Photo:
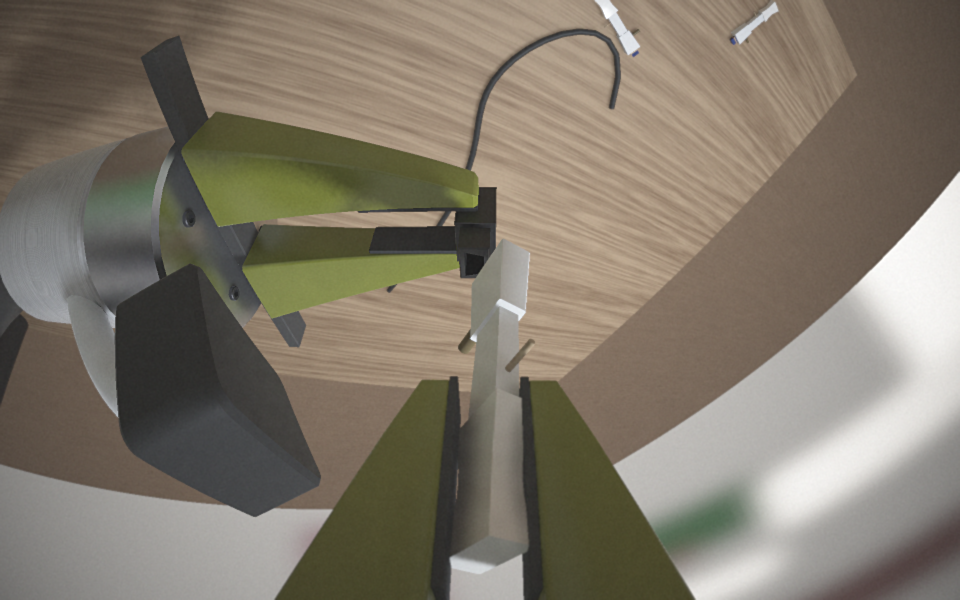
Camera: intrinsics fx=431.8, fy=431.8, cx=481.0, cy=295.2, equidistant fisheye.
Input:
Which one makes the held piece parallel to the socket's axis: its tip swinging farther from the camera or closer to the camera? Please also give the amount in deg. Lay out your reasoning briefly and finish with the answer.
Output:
If it were straight, the held piece would be seen about 46° from end-on
It's seen about 30° from end-on
Its tail end leans 46 - 30 = 16° closer to the camera, so its tip points farther from the camera
Answer: 16° closer

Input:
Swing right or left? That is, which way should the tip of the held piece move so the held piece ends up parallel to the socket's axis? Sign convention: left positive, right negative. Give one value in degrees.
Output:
2

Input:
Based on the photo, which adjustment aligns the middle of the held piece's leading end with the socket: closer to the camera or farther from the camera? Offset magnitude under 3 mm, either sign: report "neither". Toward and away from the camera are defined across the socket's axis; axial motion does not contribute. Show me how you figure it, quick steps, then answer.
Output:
Tip at (500, 254), socket at (474, 264)
Gap along the axis ≈ 1.2 mm
Pushed straight in, it lands at (500, 251)
Its miss has a component of 14.2 px closer to the camera
Scale that way ≈ 2.7 px/mm
Offset = 14.2 / 2.7 = 5.3 mm
Answer: Farther

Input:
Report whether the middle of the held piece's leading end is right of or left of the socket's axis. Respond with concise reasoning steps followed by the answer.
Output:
Tip at (500, 254), socket at (474, 264)
Gap along the axis ≈ 1.2 mm
Pushed straight in, it lands at (500, 251)
Its miss has a component of 25.9 px right
Scale that way ≈ 3.9 px/mm
Offset = 25.9 / 3.9 = 6.6 mm
Answer: Right

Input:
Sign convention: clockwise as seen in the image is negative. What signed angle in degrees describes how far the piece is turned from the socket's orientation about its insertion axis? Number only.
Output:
-29

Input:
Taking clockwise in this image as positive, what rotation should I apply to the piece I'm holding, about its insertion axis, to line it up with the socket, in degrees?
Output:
-29°

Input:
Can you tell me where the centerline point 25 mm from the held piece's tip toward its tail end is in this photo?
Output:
(497, 317)

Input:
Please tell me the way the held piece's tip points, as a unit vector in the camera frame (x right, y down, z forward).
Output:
[0.06, -0.58, 0.81]

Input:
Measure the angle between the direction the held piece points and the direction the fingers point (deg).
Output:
2

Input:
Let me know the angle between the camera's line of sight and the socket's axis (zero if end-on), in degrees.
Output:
47
